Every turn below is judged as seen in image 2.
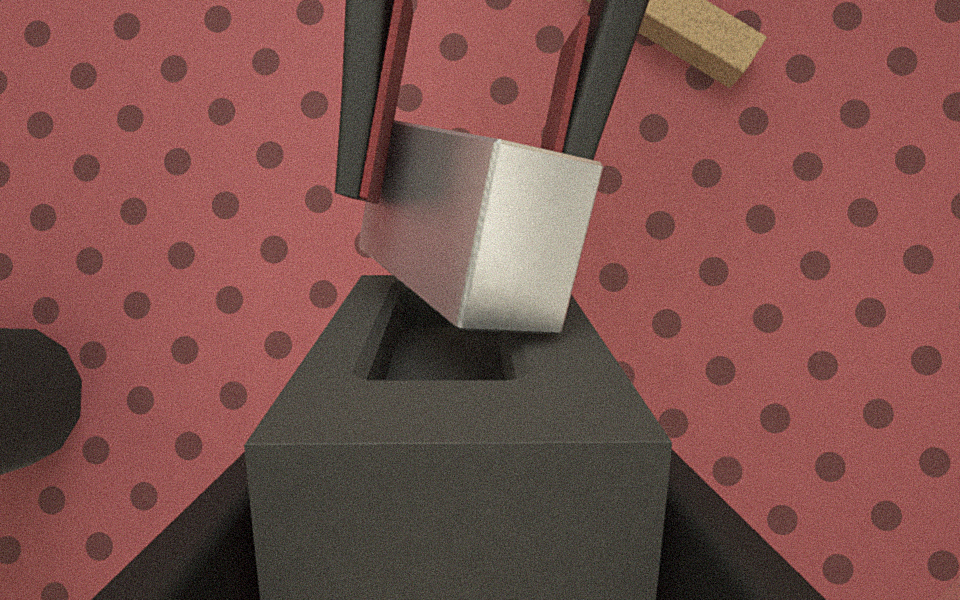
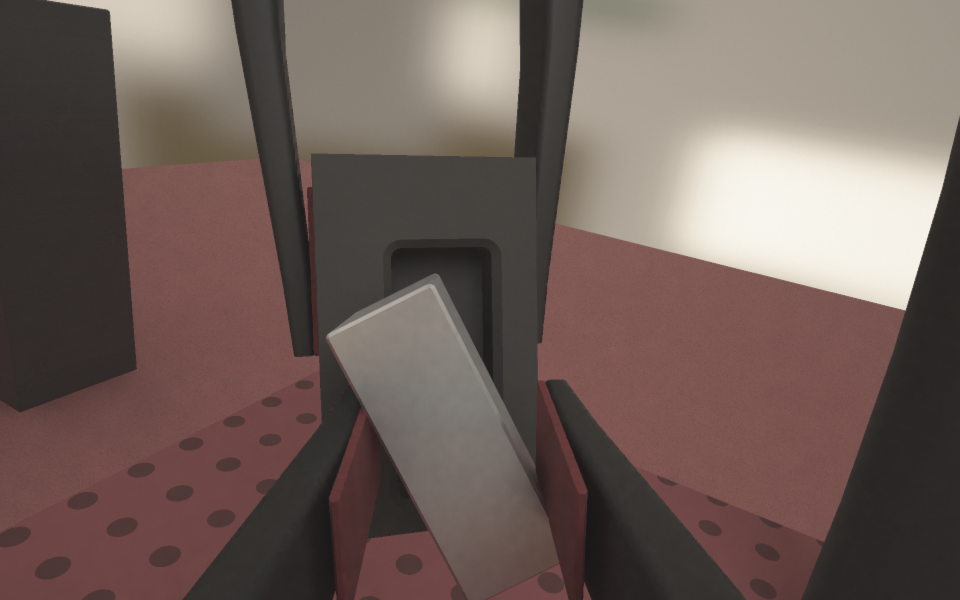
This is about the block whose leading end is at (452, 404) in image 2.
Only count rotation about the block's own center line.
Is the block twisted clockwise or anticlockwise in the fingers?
Anticlockwise
